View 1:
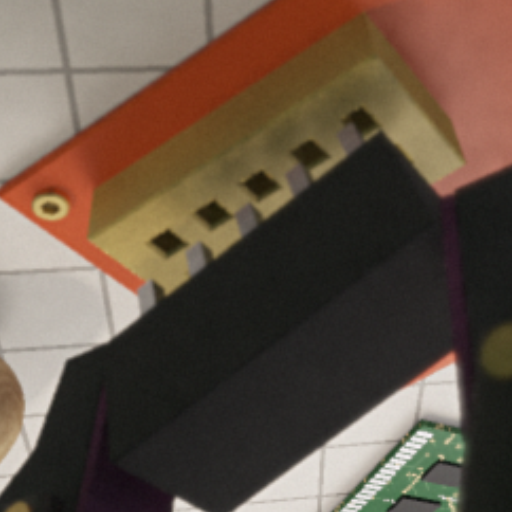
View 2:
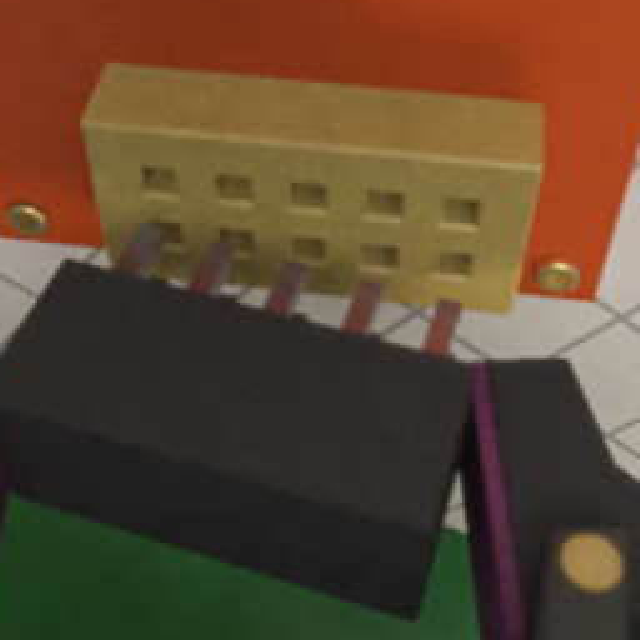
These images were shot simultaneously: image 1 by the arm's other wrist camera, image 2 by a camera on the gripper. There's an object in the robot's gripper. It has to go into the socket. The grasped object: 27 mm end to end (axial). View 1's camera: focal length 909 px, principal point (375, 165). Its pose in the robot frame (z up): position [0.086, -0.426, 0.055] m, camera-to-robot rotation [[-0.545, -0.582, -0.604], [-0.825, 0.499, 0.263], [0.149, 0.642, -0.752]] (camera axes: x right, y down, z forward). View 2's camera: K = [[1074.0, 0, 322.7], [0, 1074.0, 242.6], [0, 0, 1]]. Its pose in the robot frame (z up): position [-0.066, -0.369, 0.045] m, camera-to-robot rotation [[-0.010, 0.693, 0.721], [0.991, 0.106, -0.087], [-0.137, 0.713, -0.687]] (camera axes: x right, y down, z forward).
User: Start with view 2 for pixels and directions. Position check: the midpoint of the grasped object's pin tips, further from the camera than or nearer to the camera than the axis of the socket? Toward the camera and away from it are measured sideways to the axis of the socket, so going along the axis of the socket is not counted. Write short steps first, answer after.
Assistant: View 2: leading end at (297, 294), socket at (307, 225)
View 1: leading end at (267, 230), socket at (278, 202)
Let g be the gap along the axis, d the offset away from view 2's camera, and s the offset to the right in view 2
s ≈ 0.5 mm
In view 2 it looks 7.3 mm out along the axis: 0.72 g + 0.7 d = 7.3
In view 1 it looks 3.3 mm out along the axis: 0.68 g - 0.67 d + 0.31 s = 3.3
Solving: g = 7.4 mm, d = 2.8 mm
Answer: Further
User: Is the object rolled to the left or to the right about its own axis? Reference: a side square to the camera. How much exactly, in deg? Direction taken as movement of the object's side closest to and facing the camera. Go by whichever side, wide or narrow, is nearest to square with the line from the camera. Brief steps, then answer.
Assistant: Across its leading end, its midline runs from (147, 256) to (457, 335)
Square to the camera, that would run from (148, 226) to (446, 362)
So it's rolled about 16° to the left
Answer: 16 degrees left
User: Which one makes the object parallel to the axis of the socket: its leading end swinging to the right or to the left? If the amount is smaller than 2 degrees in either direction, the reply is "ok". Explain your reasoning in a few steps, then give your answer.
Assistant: Leading end at (297, 294)
20 mm back along its center line: (226, 450)
If it were straight, that would be at (264, 457)
The difference has a component of 38.1 px to the left
At about 10.84 px/mm, that's 38.1 / 10.84 = 3.5 mm
Its back end leans asin(3.5 / 20) = 10° that way, so its leading end points to the right
Answer: Left
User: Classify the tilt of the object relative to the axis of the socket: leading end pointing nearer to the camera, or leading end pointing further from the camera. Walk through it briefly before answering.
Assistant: If it were straight, the object would be seen about 50° from end-on
It's seen about 52° from end-on
Its back end leans 52 - 50 = 2° further from the camera, so its leading end points nearer to the camera
Answer: Nearer
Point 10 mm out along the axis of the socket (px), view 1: (283, 256)
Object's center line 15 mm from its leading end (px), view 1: (293, 309)
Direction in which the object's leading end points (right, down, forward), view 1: [-0.29, -0.54, 0.79]
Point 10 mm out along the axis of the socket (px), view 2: (292, 294)
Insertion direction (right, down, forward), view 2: [0.14, -0.71, 0.69]
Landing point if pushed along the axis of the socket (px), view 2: (308, 243)
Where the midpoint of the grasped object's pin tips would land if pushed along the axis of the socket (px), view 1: (264, 191)
